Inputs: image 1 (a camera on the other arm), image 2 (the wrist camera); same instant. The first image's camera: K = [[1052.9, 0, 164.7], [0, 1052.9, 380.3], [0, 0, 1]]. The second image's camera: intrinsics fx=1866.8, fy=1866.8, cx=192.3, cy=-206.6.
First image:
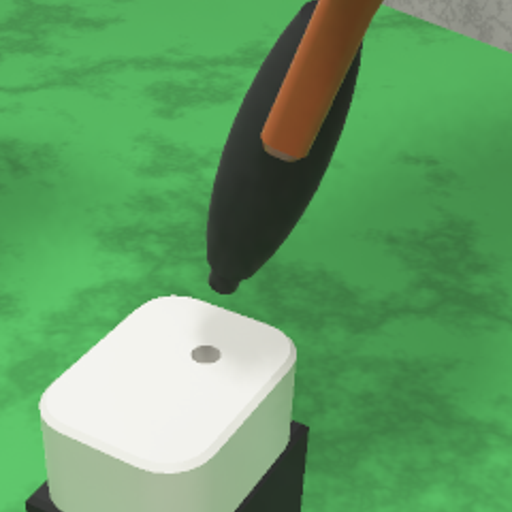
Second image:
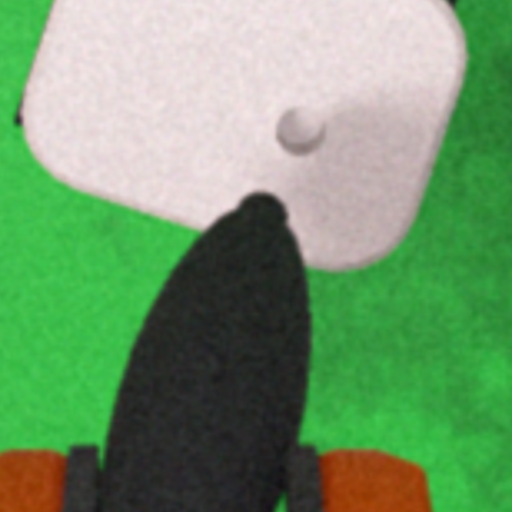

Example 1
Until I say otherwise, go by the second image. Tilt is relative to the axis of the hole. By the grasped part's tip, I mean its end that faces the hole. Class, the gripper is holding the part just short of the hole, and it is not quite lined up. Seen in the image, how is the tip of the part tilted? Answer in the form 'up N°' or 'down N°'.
up 17°

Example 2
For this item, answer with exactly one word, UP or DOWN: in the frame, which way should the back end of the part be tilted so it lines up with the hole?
UP

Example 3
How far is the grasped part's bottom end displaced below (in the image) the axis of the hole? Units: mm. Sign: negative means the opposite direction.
3.1

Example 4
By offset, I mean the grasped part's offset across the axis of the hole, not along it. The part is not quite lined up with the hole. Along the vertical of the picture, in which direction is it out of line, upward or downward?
Downward

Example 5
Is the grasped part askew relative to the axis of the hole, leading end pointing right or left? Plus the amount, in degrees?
Right, 11°

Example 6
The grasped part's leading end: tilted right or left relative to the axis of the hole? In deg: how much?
Right, 11°

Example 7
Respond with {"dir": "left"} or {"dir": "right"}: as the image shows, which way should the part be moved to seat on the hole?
{"dir": "right"}

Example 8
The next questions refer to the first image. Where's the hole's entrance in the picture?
[205, 354]

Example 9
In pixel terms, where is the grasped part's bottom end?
[222, 283]

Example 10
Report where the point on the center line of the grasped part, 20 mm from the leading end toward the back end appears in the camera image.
[265, 181]

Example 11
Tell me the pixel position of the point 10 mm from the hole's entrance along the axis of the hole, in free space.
[206, 301]

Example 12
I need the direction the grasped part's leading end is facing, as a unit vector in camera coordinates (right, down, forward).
[-0.23, 0.57, 0.79]

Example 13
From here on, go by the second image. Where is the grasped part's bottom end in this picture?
[262, 213]

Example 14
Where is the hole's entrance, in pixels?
[300, 131]

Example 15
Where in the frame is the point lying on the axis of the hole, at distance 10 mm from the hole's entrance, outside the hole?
[307, 157]

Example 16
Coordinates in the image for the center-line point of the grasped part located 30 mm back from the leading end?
[198, 447]

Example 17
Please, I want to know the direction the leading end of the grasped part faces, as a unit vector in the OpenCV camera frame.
[0.18, -0.34, 0.92]

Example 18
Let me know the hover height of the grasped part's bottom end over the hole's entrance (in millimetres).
16.6 mm

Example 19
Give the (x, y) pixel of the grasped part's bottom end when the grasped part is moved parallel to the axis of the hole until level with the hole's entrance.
[256, 164]

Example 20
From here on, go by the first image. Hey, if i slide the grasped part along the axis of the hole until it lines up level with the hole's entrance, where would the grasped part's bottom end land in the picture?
[220, 374]

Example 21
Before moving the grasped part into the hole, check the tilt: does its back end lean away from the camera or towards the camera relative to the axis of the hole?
Towards

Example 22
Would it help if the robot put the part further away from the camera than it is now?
Yes

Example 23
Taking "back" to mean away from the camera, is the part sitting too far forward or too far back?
too far forward
